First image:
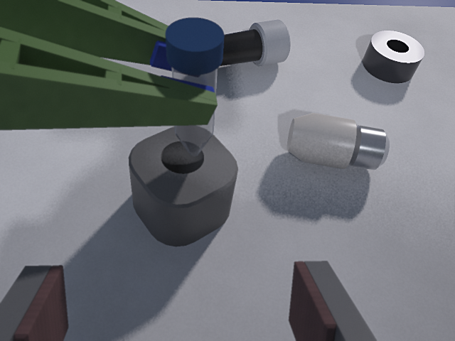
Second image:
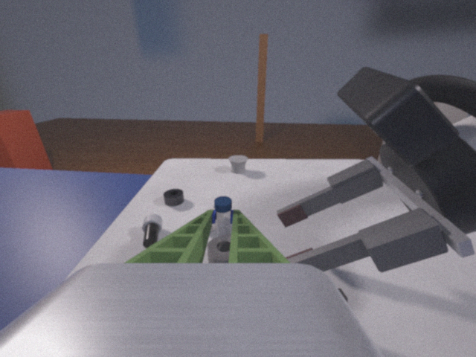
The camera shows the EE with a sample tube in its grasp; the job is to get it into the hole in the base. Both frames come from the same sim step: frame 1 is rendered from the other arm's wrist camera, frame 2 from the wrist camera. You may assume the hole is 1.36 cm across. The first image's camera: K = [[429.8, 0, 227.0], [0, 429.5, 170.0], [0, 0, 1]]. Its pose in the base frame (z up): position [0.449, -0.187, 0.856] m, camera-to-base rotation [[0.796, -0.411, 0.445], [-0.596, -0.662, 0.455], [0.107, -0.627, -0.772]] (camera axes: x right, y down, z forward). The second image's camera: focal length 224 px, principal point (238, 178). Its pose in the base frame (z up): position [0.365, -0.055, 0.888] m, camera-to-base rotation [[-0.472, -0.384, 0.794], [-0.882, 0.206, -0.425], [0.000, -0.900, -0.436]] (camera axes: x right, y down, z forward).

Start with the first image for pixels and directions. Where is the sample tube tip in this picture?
(194, 153)
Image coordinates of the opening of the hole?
(182, 156)
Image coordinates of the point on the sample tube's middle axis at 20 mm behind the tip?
(194, 105)
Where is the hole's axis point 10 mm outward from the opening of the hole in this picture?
(183, 135)
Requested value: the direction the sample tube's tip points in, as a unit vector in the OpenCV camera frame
[-0.06, 0.62, 0.78]
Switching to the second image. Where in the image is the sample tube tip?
(224, 242)
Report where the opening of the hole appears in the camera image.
(224, 246)
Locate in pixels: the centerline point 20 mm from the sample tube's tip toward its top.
(223, 223)
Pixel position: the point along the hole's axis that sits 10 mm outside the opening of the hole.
(224, 237)
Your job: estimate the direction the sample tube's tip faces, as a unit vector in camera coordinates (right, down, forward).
[0.00, 0.88, 0.47]
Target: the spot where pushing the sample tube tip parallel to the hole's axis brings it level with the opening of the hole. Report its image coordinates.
(224, 243)
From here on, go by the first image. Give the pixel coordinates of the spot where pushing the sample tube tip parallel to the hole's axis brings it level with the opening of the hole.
(193, 156)
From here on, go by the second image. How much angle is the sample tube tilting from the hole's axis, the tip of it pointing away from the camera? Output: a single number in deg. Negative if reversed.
+2
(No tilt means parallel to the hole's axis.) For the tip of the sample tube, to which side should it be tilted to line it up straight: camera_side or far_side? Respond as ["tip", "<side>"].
["tip", "camera_side"]
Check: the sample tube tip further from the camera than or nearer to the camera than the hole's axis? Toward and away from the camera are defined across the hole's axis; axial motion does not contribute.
further
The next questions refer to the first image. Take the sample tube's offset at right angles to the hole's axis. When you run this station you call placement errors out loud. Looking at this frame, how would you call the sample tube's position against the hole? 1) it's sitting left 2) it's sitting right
2
